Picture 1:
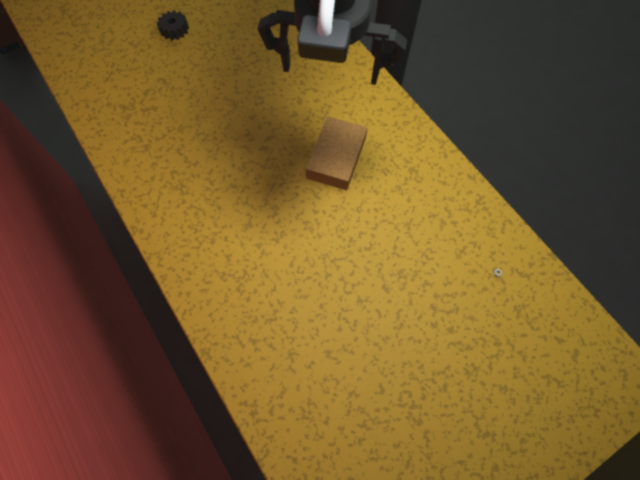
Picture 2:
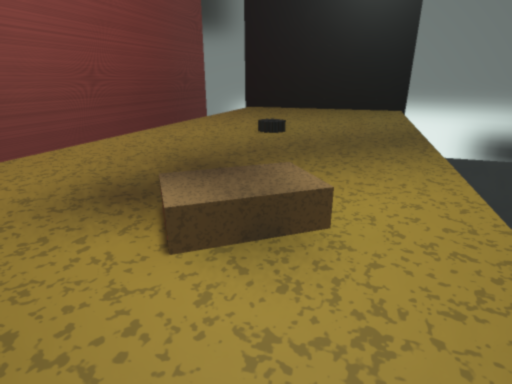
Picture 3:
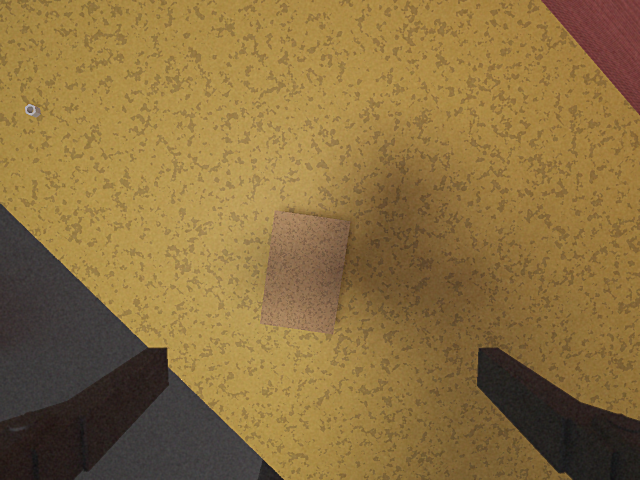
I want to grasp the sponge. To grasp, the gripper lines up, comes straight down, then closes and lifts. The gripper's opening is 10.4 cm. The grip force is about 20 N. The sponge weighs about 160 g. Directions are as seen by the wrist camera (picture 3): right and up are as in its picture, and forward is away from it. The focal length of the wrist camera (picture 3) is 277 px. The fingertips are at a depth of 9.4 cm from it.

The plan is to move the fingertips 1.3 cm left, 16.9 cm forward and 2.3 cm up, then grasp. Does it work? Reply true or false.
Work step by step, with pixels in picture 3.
Open fingertips: [252, 260] and [362, 260]
Their height above the table: 1.4 cm
Way in: clear.
The fingers overlap it by 1.5 cm from their tips.
Width at the pads: 6.9 cm
Once gripped, the pads press on it about 10° from head-on.
Weight: about 160 g
Center of mass: [305, 270], 0.9 cm horizontally from the middle of where it's gripped
The pads can hold that.
Answer: true

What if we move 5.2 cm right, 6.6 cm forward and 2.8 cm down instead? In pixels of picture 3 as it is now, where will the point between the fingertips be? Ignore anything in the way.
[410, 362]

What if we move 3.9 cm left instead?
[206, 366]

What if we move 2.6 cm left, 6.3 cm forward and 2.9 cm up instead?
[275, 265]

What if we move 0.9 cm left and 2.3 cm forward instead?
[300, 341]
